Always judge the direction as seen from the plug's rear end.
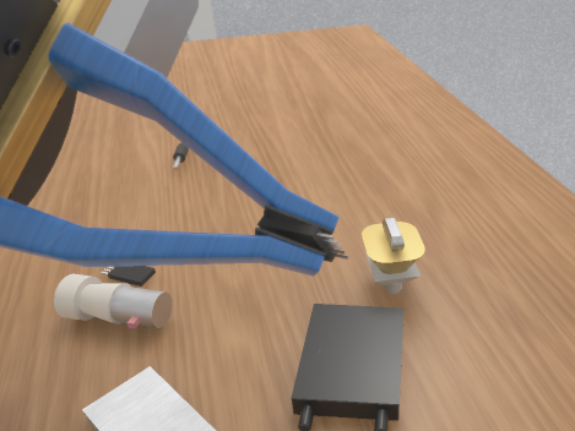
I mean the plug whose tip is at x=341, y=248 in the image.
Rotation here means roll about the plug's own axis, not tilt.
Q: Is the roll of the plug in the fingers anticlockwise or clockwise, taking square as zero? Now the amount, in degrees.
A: anticlockwise, 16°

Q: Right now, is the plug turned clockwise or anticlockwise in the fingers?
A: anticlockwise
